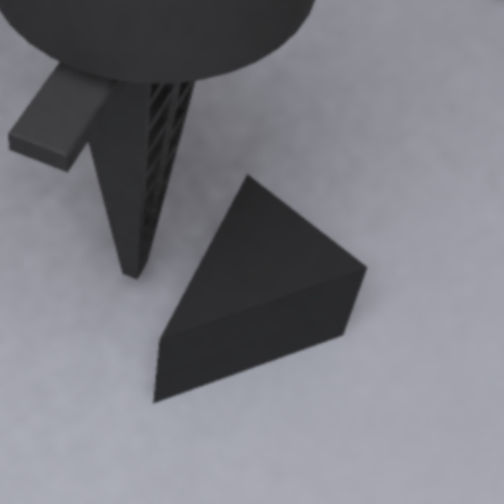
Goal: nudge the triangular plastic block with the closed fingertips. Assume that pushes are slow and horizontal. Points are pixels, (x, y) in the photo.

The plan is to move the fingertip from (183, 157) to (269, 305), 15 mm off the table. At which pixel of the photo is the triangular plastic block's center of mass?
(251, 293)

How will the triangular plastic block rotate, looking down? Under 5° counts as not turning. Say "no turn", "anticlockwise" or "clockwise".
clockwise
